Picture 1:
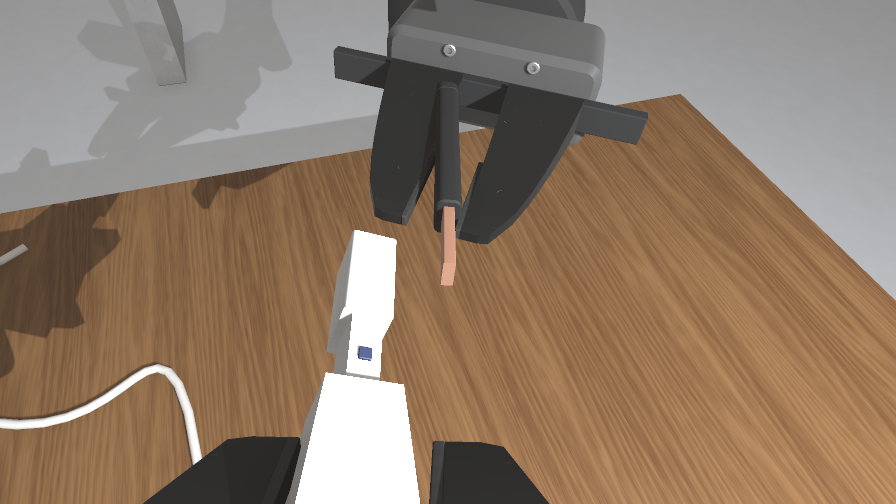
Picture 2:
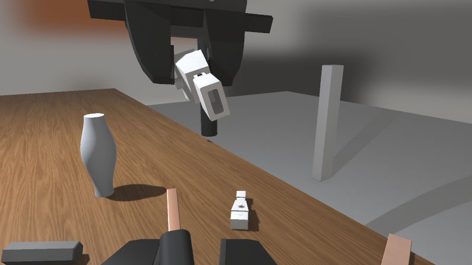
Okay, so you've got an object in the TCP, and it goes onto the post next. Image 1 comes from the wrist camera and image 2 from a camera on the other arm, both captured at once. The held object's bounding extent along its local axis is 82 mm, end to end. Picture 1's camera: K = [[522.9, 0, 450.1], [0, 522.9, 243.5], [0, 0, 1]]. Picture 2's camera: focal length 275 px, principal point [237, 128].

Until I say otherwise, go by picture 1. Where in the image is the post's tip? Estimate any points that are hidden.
[448, 274]

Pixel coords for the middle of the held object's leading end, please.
[365, 257]

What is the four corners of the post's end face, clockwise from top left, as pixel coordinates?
[443, 262], [456, 263], [452, 285], [440, 285]

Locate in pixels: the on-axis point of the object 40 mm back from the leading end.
[348, 453]

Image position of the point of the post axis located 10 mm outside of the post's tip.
[448, 303]

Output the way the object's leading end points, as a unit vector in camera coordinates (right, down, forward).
[-0.05, -0.71, 0.70]

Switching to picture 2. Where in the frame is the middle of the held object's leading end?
[215, 101]

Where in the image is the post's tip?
[172, 200]

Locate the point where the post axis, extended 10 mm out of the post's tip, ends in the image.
[171, 184]

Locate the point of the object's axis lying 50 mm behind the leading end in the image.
[196, 78]

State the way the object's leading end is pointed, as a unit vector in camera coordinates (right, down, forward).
[0.29, 0.35, -0.89]

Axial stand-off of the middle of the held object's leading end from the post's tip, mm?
21.1 mm

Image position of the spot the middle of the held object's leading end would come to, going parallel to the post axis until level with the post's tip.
[227, 119]

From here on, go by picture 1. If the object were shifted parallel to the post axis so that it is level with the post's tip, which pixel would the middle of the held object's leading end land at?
[375, 190]

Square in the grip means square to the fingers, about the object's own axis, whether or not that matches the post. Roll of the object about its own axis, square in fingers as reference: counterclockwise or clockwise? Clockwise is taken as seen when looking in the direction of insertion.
Clockwise

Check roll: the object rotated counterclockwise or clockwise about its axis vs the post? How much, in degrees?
Clockwise, 16 degrees

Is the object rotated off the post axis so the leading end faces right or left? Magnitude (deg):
Left, 2 degrees

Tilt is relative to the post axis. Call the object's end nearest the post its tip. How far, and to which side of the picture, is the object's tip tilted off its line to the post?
2° to the left

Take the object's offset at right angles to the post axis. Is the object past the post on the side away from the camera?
No

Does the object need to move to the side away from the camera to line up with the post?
Yes

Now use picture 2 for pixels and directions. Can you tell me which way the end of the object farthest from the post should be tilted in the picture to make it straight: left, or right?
Right

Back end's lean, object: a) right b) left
b
